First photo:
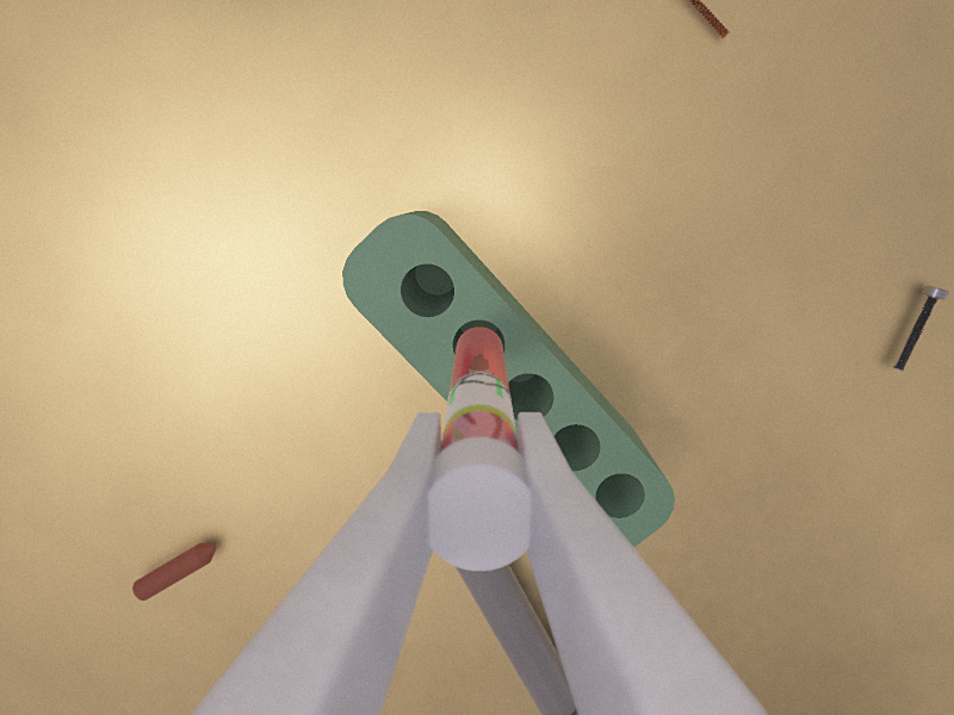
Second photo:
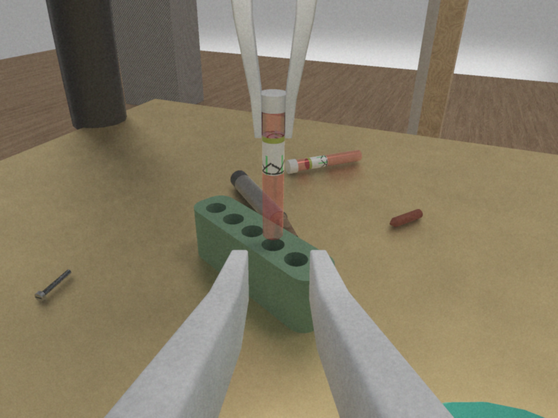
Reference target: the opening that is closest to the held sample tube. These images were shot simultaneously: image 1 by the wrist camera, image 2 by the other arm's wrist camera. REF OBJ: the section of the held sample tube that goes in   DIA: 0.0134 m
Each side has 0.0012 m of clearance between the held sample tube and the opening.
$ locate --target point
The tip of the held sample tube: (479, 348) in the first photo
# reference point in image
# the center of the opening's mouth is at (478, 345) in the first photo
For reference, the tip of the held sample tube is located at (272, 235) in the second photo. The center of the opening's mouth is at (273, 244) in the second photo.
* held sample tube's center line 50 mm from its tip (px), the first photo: (479, 406)
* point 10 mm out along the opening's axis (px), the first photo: (478, 353)
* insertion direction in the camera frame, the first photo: [0.00, -0.25, 0.97]
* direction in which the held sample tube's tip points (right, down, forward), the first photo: [0.00, -0.25, 0.97]
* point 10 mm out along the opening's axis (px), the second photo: (273, 232)
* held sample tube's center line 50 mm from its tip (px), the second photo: (273, 167)
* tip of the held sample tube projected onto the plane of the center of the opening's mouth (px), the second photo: (272, 245)
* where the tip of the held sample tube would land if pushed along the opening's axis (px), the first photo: (479, 342)

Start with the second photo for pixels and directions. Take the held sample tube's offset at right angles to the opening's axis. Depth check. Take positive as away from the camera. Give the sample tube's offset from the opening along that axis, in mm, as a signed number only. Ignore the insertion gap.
-1.0
